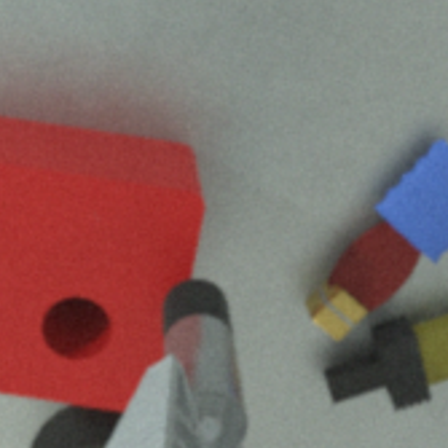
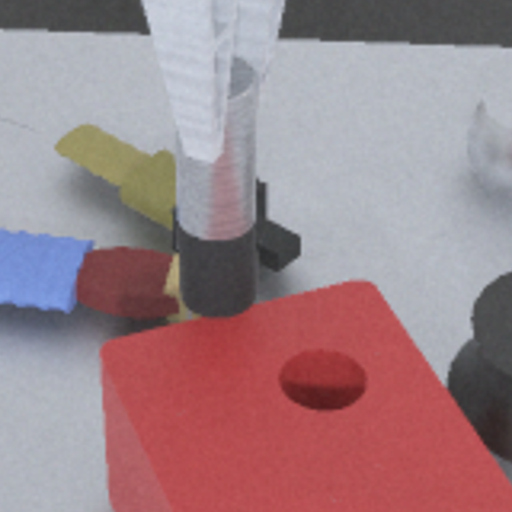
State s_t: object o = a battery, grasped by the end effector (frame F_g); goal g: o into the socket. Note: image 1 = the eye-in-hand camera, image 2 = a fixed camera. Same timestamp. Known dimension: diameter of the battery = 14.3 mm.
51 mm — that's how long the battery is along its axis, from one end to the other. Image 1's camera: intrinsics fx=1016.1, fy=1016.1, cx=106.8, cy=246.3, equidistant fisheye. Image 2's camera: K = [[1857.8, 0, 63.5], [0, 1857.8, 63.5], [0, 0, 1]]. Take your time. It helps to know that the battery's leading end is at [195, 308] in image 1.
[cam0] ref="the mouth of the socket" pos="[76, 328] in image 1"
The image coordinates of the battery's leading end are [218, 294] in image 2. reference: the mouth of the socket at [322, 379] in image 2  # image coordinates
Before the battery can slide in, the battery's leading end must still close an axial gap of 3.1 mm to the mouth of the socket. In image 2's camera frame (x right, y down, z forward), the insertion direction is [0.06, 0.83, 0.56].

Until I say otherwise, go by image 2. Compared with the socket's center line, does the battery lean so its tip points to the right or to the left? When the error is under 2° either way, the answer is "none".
none

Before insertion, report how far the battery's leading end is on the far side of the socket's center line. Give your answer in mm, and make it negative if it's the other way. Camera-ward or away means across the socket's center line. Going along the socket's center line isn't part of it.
18.8

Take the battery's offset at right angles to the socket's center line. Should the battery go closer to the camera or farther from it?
Closer

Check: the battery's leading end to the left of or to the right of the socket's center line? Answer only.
Left

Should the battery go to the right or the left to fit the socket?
It should go to the right.

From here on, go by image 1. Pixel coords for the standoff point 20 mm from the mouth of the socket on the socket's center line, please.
[71, 372]

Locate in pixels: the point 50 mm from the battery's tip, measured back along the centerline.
[206, 426]

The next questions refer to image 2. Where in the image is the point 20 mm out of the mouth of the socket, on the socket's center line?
[325, 294]

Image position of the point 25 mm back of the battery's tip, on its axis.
[216, 189]

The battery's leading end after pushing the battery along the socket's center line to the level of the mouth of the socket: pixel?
[218, 306]

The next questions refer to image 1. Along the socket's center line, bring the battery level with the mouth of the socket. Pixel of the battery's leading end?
[194, 302]
